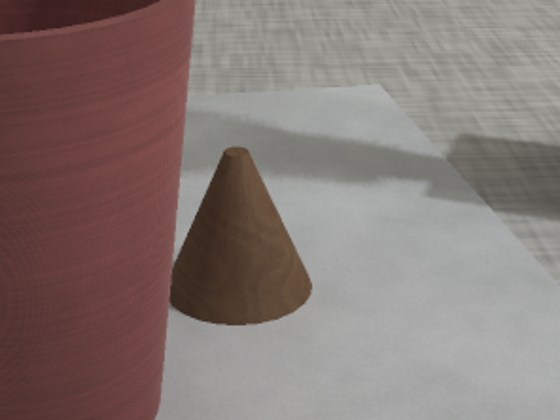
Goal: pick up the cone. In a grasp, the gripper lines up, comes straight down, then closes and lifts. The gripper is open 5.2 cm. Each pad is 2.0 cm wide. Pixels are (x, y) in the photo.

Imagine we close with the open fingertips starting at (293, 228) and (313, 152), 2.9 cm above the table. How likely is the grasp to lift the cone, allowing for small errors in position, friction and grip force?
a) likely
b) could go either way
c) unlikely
c
